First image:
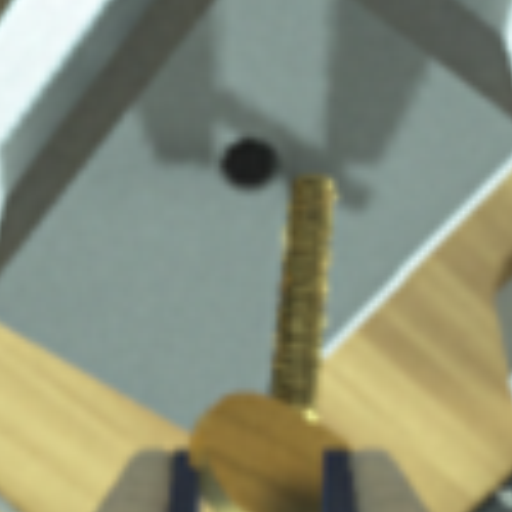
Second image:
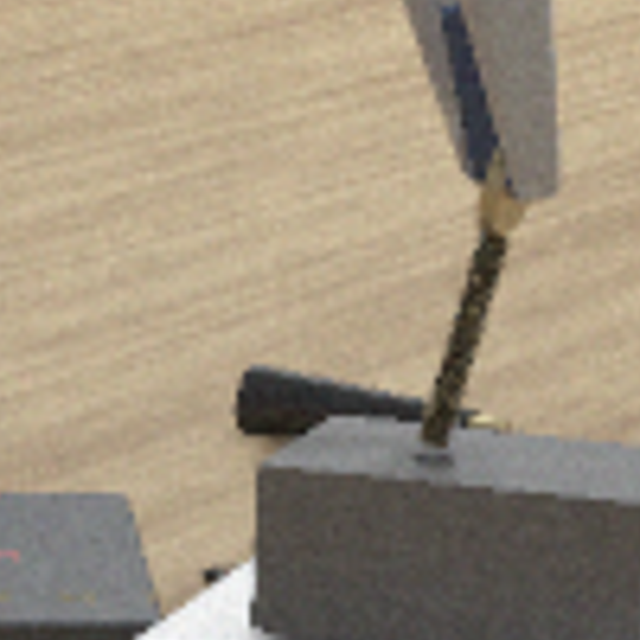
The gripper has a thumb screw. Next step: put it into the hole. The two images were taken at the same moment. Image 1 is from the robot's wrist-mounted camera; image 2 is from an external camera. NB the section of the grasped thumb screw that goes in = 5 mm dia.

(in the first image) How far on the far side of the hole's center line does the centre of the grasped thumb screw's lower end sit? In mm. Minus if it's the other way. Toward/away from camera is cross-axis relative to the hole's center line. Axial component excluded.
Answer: 2.6
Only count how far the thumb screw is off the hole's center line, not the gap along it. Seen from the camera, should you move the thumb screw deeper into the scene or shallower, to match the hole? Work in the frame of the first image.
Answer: Shallower
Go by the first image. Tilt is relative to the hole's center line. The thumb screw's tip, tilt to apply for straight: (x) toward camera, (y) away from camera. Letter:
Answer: y
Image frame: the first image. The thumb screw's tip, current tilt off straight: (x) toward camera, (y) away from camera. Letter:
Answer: x
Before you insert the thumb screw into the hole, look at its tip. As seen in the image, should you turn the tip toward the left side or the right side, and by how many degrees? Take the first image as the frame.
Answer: The left side, 5 degrees
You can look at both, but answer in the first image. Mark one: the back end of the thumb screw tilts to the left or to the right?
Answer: left
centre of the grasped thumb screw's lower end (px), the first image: (312, 188)
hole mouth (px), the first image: (248, 165)
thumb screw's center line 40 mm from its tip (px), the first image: (285, 493)
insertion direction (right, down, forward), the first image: [0.00, -0.65, 0.76]
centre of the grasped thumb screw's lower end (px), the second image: (432, 443)
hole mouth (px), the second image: (433, 459)
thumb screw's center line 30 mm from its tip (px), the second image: (493, 241)
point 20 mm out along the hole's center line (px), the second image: (441, 318)
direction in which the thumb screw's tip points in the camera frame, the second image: [-0.29, 0.95, 0.06]
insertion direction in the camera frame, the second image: [-0.06, 0.99, 0.09]
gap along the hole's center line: 0.7 mm
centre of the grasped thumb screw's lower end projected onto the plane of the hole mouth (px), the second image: (432, 447)
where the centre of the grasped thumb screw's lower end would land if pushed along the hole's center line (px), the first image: (311, 185)
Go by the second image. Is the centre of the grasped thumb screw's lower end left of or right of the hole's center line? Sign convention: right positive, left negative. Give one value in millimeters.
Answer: -0.3
